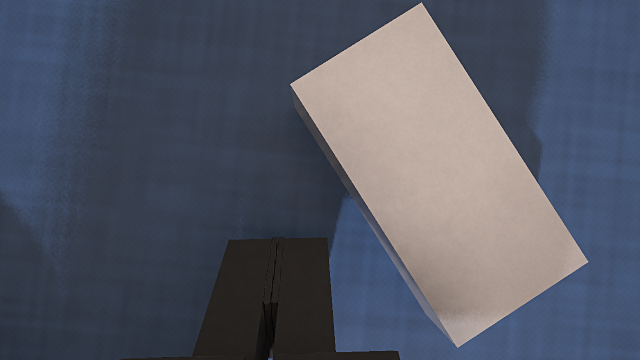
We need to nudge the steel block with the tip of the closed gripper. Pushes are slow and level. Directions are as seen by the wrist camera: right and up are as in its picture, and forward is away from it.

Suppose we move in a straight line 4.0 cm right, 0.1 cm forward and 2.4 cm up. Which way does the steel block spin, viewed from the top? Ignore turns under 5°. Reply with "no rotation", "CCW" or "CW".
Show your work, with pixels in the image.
The push goes from (280, 262) to (414, 179).
In the image, it goes mostly right.
The center of mass is at (423, 175).
The push's line passes through the center of mass.
Pushing right, through the center of mass, slides it with almost no turn.
Answer: no rotation
